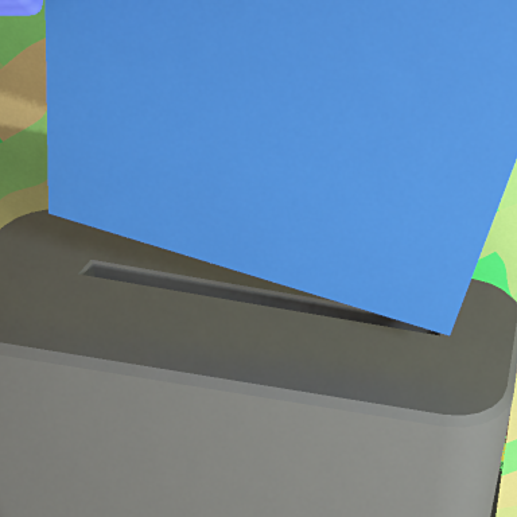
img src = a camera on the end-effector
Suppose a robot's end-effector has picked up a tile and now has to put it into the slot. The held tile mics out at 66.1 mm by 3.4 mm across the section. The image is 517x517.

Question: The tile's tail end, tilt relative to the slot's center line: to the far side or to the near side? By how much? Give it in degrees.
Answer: 5° to the near side
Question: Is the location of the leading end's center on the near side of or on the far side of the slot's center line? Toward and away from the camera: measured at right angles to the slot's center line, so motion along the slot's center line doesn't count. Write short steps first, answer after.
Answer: Leading end at (261, 272), slot at (266, 297)
Gap along the axis ≈ 15.8 mm
Pushed straight in, it lands at (265, 345)
Its miss has a component of 48.0 px to the near side
Scale that way ≈ 3.25 px/mm
Offset = 48.0 / 3.25 = 14.8 mm
Answer: near side
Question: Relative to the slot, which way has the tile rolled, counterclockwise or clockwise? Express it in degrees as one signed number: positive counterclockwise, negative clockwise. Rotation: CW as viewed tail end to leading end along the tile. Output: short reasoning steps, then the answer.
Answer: Across its leading end, its midline runs from (53, 208) to (450, 330)
Matched to the slot, that would run from (56, 206) to (450, 333)
So it's rolled about 1° counterclockwise
Answer: +1
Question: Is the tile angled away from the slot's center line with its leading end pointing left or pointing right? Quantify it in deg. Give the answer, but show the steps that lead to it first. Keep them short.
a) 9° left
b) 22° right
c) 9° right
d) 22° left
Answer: Leading end at (261, 272)
30 mm back along its center line: (290, 116)
If it were straight, that would be at (254, 103)
The difference has a component of 35.0 px right
At about 7.18 px/mm, that's 35.0 / 7.18 = 4.9 mm
Its tail end leans asin(4.9 / 30) = 9° that way, so its leading end points left
Answer: a
